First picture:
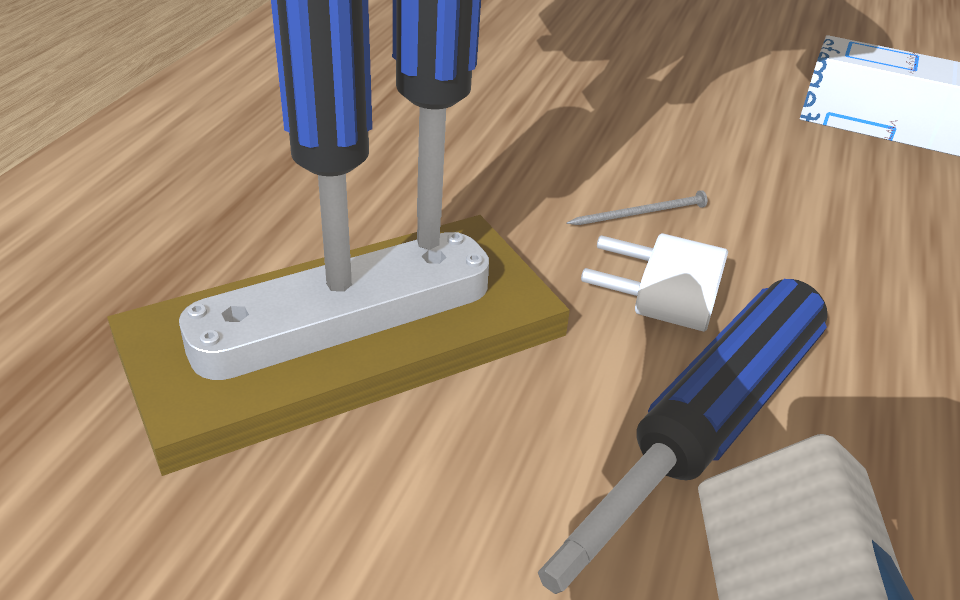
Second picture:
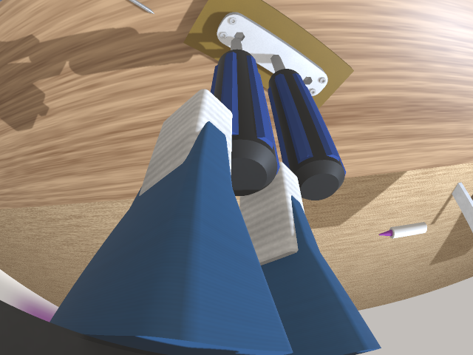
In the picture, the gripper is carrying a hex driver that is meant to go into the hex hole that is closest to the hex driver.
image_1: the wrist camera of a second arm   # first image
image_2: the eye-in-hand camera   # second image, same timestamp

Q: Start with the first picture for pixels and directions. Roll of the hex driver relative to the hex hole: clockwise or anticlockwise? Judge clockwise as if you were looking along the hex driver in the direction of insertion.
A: Clockwise
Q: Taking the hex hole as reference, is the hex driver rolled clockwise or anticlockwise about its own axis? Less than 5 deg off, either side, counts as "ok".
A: Clockwise
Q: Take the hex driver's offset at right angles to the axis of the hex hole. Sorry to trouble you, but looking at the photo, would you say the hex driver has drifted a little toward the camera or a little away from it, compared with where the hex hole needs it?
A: away
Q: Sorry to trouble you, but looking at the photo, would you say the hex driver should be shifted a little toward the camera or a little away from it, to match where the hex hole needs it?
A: toward
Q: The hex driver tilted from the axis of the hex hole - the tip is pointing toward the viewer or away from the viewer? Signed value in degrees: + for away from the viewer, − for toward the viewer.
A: 1
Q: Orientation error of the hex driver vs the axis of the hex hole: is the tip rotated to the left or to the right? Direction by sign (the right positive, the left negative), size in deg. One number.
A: -1
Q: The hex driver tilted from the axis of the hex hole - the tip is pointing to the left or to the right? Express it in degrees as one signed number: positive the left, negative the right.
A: 1
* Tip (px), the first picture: [428, 243]
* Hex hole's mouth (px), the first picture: [434, 256]
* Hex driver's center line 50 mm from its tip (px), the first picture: [433, 88]
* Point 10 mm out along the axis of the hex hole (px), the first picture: [434, 228]
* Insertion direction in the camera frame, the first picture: [-0.05, 0.77, 0.64]
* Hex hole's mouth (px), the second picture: [239, 36]
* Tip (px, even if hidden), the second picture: [236, 42]
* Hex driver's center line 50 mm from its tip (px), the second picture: [237, 67]
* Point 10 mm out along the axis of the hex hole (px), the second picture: [239, 40]
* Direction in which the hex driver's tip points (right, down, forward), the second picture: [-0.01, -0.70, 0.72]
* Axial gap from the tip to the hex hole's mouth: 2 mm
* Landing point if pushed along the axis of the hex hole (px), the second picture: [236, 41]
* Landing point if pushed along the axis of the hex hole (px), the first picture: [428, 249]
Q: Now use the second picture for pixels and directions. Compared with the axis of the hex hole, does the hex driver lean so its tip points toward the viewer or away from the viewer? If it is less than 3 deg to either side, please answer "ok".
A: ok
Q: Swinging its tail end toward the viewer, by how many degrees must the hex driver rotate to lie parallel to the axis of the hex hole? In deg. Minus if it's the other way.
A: -1
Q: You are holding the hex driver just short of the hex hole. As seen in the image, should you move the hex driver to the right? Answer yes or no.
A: Yes
